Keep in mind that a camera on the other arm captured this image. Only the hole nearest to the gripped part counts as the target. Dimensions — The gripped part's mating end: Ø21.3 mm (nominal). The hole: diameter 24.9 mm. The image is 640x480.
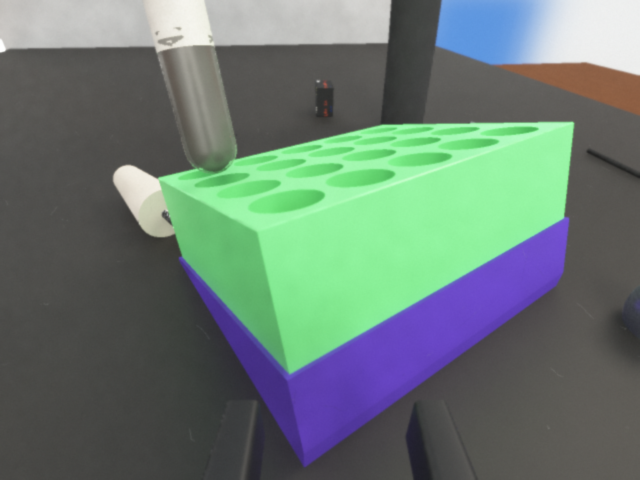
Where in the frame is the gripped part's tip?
(217, 172)
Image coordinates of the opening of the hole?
(222, 179)
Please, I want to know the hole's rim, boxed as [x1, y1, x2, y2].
[194, 172, 249, 187]
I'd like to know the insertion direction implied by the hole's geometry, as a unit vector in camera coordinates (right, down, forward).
[0.15, 0.92, 0.37]
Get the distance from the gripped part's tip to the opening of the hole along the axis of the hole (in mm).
4.4
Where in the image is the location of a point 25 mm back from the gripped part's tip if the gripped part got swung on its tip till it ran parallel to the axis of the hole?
(201, 112)
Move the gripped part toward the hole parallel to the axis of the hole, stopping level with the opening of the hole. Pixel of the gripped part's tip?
(219, 182)
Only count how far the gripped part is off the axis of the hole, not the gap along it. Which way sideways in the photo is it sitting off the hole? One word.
left
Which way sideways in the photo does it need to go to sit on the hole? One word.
right
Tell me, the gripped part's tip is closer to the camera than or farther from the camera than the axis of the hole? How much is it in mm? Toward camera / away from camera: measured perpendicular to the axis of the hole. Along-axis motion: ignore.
Hard to tell from this view: probably between 9.0 mm closer and 2.0 mm farther. A closer look or another angle would help.
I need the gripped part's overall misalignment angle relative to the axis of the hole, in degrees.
0
